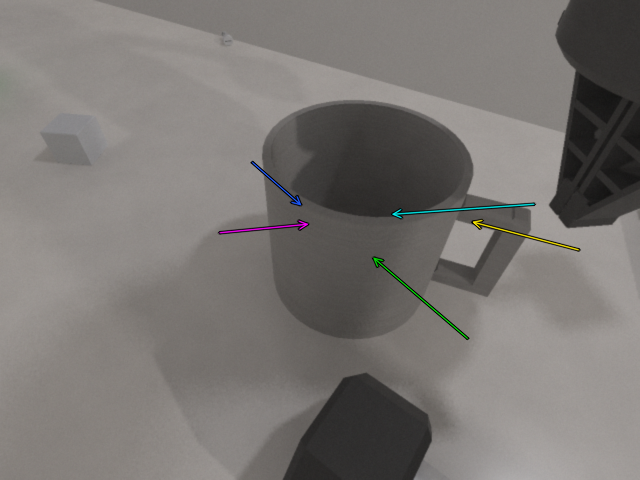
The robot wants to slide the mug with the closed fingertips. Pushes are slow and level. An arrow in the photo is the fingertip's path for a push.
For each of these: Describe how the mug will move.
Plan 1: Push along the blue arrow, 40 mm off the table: It slides, and turns counterclockwise by about 25° (seen from above).
